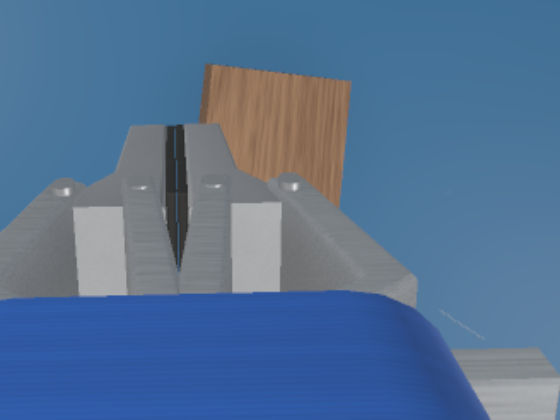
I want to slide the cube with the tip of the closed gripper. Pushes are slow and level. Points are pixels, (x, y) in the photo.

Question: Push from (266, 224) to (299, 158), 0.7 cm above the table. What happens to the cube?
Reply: It slides, and turns counterclockwise by about 25° (seen from above).
